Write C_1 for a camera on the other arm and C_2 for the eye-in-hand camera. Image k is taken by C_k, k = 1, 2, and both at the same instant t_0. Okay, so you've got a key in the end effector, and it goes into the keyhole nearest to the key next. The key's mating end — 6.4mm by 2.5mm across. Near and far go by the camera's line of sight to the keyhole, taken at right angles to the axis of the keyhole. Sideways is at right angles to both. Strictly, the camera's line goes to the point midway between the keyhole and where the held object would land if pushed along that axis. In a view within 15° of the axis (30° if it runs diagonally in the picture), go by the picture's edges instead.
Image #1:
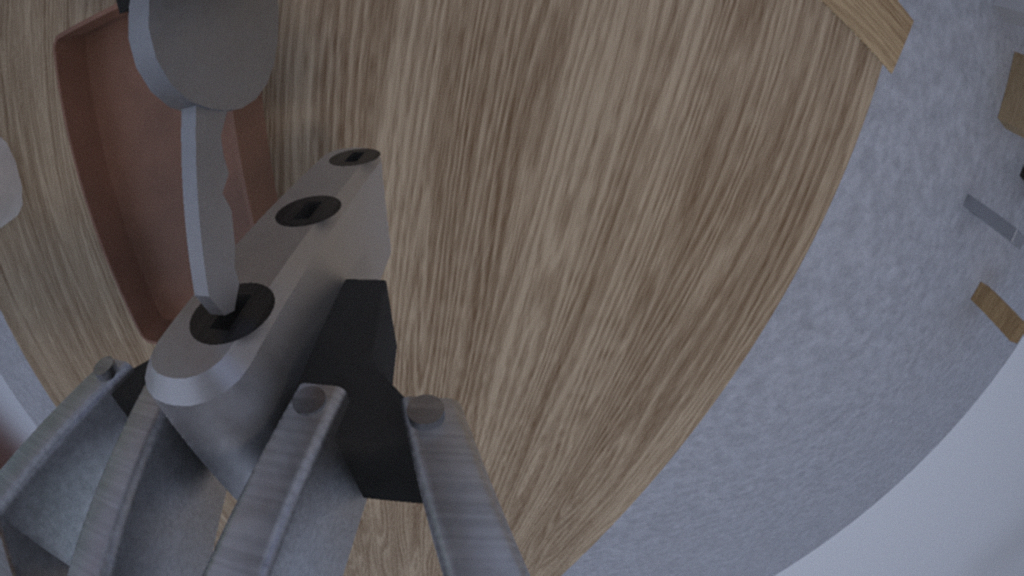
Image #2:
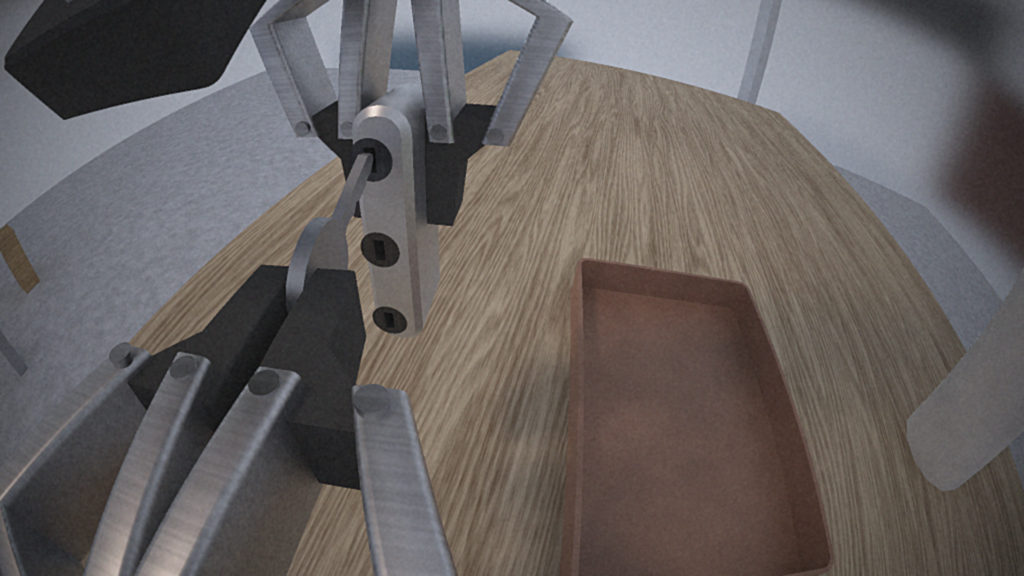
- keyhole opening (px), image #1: (231, 311)
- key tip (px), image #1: (222, 312)
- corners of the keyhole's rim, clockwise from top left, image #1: (233, 294), (252, 295), (228, 330), (209, 329)
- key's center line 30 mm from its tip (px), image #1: (209, 64)
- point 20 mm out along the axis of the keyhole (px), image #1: (181, 162)
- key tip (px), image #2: (368, 156)
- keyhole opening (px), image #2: (370, 160)
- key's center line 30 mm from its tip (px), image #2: (329, 253)
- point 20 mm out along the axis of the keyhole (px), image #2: (337, 195)
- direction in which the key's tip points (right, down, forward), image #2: [0.10, -0.86, 0.50]
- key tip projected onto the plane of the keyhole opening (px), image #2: (369, 154)
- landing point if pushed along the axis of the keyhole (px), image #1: (225, 319)
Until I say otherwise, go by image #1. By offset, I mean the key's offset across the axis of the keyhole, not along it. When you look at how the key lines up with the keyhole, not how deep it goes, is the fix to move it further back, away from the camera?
Yes
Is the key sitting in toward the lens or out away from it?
in
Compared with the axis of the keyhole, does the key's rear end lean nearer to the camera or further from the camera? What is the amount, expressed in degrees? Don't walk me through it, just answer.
further, 17°
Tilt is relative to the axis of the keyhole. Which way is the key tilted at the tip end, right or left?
Left
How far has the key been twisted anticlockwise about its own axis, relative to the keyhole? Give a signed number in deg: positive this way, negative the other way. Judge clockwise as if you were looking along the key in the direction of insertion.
-5
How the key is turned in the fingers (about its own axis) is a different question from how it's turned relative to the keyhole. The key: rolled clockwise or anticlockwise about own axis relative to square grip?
clockwise
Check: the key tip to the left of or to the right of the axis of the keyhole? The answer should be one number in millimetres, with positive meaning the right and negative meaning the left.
-1.1
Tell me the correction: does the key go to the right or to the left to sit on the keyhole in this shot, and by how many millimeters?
To the right, 1.1 millimeters
